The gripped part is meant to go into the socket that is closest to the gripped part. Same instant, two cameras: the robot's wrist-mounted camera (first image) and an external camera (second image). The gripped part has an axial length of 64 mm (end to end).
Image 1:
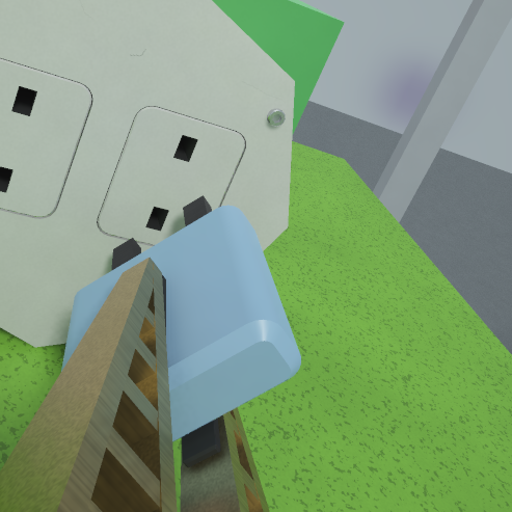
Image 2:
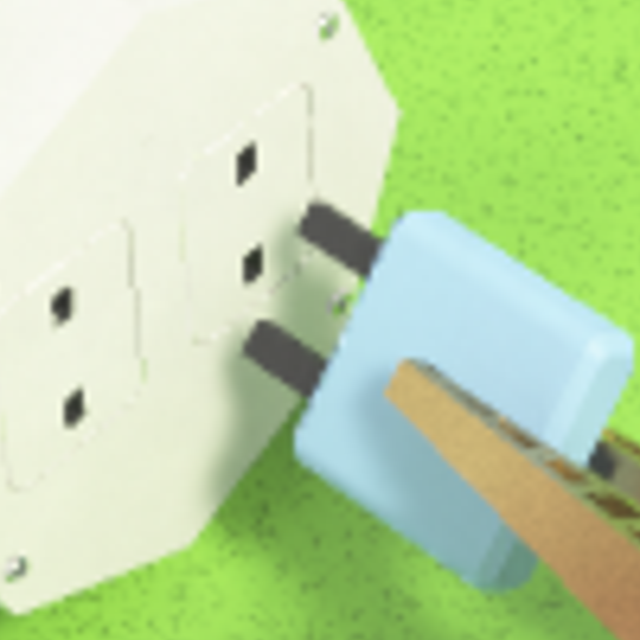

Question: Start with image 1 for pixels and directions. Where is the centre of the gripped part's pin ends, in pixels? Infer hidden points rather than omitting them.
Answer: (161, 227)

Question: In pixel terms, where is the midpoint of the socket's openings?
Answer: (171, 184)

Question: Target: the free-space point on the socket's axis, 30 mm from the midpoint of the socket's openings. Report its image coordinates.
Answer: (190, 244)

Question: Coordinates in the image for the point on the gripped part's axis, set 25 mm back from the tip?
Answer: (165, 280)

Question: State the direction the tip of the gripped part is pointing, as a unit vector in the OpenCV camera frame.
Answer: [-0.07, -0.35, 0.94]

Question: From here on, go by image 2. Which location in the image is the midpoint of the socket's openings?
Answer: (250, 214)

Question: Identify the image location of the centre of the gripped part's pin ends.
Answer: (281, 276)

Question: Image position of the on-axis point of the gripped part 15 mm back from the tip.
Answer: (345, 320)

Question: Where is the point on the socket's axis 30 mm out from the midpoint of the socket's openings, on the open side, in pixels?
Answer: (392, 293)

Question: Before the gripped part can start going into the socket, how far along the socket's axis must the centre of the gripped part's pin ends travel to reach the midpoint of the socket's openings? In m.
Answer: 0.0061 m

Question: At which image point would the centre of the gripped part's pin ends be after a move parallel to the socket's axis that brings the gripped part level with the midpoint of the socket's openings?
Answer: (253, 260)

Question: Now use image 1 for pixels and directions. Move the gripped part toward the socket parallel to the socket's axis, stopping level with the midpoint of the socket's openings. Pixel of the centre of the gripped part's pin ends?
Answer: (158, 215)

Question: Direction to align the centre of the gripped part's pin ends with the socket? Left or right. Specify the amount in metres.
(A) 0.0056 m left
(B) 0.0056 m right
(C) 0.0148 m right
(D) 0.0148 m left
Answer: B

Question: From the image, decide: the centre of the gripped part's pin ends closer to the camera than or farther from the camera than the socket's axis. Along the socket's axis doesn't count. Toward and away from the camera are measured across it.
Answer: Farther

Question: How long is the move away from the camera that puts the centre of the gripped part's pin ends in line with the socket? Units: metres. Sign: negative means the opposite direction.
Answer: -0.0083

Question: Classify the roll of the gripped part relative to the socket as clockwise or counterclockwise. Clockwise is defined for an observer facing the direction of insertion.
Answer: Clockwise

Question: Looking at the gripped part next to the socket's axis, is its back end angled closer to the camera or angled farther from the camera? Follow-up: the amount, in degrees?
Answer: 3.3 deg closer

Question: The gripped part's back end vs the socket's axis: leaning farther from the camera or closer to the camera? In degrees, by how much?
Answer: 3.3 deg closer

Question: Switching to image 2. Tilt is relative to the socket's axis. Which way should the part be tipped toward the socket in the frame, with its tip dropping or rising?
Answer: dropping
